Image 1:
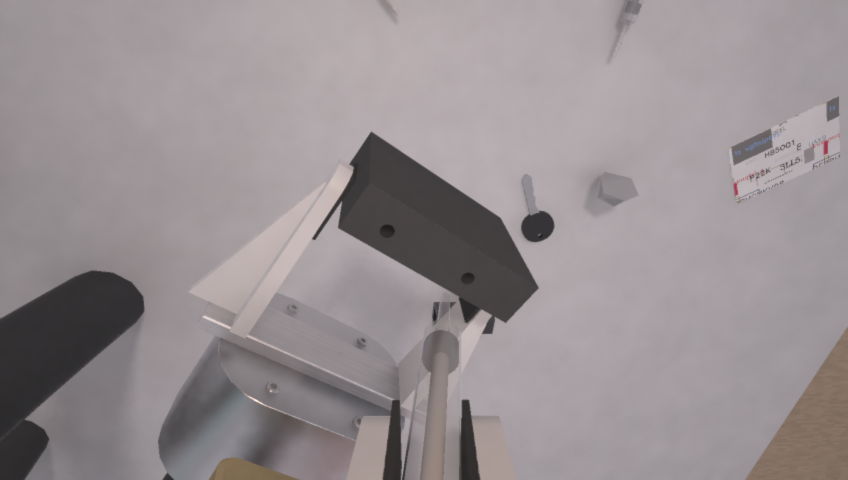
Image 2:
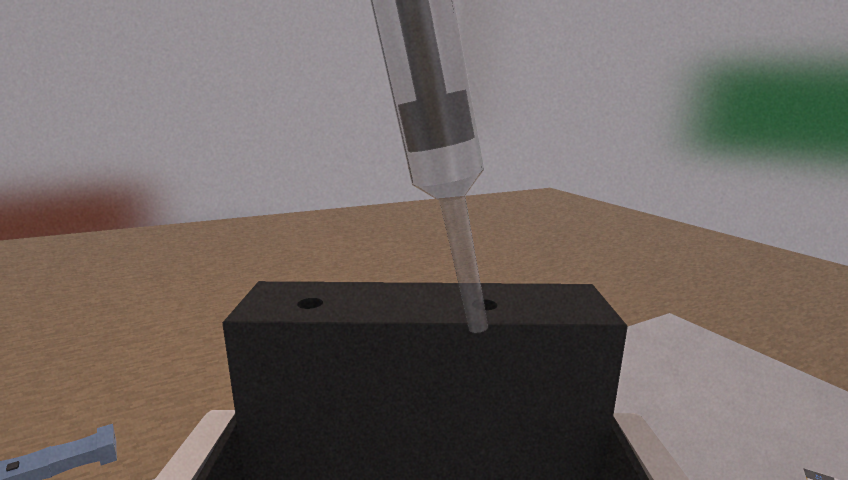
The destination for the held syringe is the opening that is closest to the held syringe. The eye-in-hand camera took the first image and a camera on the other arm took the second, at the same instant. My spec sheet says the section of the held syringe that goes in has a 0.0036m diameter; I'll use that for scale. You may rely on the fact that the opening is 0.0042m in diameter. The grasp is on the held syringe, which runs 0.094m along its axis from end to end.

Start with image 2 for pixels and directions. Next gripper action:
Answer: Swing the held syringe's tail end 13° right, pivoting on its leading end. Move the held syringe 0.8 mm right and 8.9 mm away from the camera. Then guide it straight in.
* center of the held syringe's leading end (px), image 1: [445, 296]
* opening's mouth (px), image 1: [467, 278]
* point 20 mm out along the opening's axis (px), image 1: [480, 319]
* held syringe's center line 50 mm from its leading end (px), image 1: [437, 407]
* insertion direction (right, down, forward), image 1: [-0.10, -0.47, 0.87]
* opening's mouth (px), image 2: [484, 304]
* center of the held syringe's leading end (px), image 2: [478, 327]
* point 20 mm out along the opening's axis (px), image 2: [491, 184]
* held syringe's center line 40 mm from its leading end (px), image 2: [419, 39]
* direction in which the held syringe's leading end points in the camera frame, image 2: [0.21, 0.93, 0.29]
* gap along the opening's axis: 0.4 mm
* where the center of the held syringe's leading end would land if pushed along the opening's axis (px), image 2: [478, 330]
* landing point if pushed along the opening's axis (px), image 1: [445, 296]

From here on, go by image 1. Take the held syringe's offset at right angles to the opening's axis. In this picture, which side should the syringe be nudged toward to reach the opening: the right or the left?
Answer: It should be nudged toward the right.

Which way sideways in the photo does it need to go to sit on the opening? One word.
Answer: right
